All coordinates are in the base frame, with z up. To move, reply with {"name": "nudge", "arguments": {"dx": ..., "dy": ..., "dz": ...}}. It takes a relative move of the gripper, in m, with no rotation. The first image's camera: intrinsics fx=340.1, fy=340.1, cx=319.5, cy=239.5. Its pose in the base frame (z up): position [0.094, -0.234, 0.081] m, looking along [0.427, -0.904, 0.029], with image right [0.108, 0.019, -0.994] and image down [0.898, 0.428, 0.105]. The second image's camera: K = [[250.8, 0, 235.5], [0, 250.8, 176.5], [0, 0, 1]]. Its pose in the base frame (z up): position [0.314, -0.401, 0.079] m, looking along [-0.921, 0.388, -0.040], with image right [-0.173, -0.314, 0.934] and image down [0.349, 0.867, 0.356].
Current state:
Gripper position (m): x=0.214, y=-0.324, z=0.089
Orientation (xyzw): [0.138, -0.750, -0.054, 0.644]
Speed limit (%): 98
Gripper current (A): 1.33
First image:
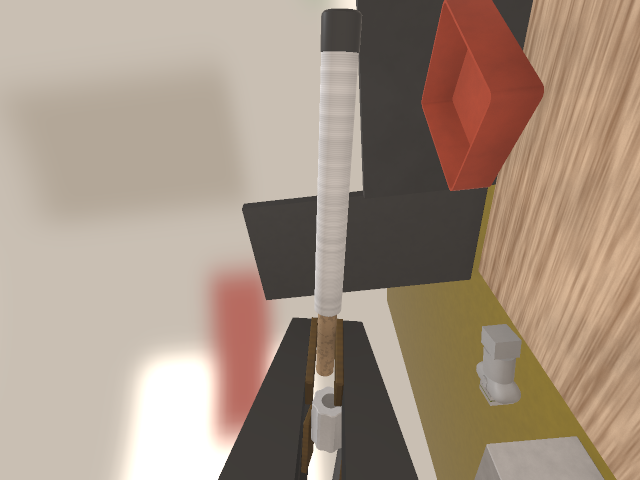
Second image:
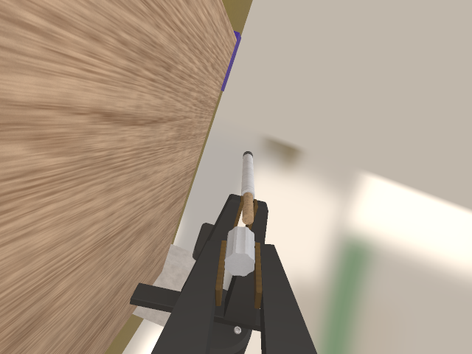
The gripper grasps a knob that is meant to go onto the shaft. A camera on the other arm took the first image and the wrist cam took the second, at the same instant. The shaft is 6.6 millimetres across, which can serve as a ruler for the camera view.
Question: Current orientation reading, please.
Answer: [0.138, -0.750, -0.054, 0.644]
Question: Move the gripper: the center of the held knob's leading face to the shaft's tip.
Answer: {"name": "nudge", "arguments": {"dx": -0.013, "dy": -0.004, "dz": 0.001}}
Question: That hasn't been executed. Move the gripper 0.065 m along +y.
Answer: {"name": "nudge", "arguments": {"dx": 0.000, "dy": 0.065, "dz": 0.000}}
